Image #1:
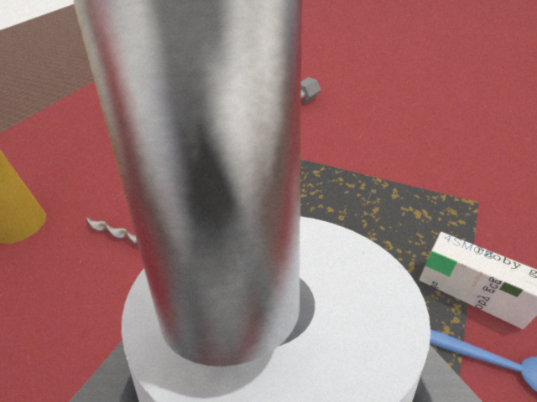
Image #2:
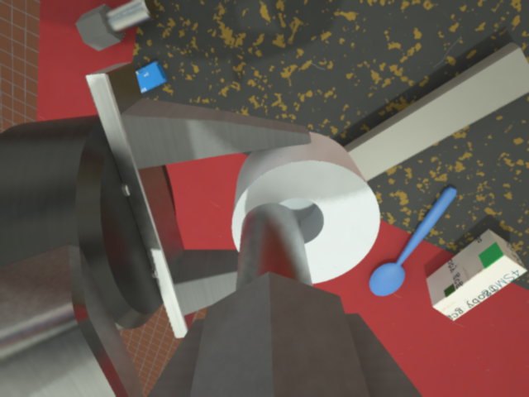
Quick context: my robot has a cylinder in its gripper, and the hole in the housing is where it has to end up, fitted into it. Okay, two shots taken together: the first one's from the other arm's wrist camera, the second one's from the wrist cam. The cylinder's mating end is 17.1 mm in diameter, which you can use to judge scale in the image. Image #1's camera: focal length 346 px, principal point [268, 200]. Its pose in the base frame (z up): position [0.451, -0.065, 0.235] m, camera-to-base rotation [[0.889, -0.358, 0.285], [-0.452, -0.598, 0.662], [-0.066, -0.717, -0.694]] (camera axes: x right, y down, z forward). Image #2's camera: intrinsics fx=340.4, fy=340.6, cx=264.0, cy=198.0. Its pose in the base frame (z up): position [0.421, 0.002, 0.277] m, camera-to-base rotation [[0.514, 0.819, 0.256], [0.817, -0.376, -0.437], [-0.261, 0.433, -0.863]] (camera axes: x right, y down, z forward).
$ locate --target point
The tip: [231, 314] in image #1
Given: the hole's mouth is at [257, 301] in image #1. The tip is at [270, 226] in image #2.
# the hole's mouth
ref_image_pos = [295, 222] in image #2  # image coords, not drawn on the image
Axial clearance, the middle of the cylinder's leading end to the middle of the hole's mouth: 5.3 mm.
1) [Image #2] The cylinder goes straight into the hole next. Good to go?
No. Tilt the cylinder's back end 2 deg away from the viewer, pivoting on its tip. Move the cylinder 7.6 mm to the right and 3.2 mm away from the viewer. Then slide it straight in.
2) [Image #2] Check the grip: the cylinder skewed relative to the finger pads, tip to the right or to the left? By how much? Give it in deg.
0 deg
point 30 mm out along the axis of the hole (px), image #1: [254, 102]
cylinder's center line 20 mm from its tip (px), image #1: [213, 167]
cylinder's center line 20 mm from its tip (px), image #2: [273, 270]
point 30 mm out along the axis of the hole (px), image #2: [308, 293]
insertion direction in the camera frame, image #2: [-0.01, -0.48, 0.87]
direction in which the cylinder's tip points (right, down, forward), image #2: [-0.01, -0.45, 0.89]
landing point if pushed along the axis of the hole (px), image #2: [270, 216]
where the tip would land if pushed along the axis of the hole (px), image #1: [233, 342]
